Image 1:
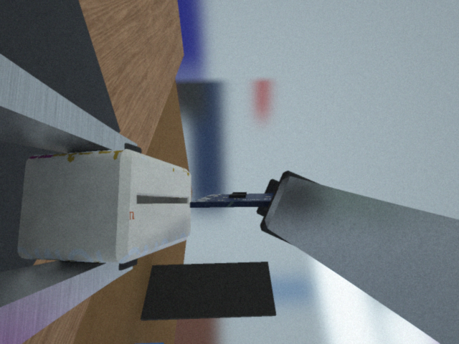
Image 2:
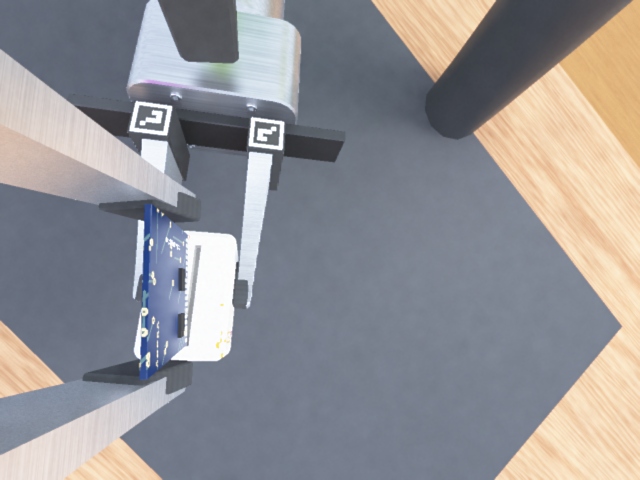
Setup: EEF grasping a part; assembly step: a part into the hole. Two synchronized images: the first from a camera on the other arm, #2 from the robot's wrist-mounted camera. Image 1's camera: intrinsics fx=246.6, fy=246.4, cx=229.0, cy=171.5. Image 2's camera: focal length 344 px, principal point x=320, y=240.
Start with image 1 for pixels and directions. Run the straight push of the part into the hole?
Not yet. Swing the part's tail end 8° toward the viewer, pivoting on its leading end. Twist it 5° clockwise, as seen from its tail end. Then guide it straight in.
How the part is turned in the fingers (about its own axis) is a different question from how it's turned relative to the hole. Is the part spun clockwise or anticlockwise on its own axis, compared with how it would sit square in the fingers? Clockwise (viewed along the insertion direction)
Anticlockwise
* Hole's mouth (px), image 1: x=168, y=200
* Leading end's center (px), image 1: x=202, y=199
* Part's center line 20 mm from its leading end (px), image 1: x=258, y=198
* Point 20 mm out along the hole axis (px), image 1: x=220, y=199
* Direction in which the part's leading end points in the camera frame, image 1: [-1.00, 0.03, 0.09]
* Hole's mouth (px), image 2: x=191, y=293
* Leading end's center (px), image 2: x=185, y=289
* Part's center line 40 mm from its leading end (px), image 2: x=153, y=288
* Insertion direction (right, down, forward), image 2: [-0.19, 0.27, 0.94]
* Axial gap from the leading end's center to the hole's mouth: 13 mm
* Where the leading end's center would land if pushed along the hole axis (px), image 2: x=191, y=293
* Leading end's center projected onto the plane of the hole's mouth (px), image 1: x=168, y=200
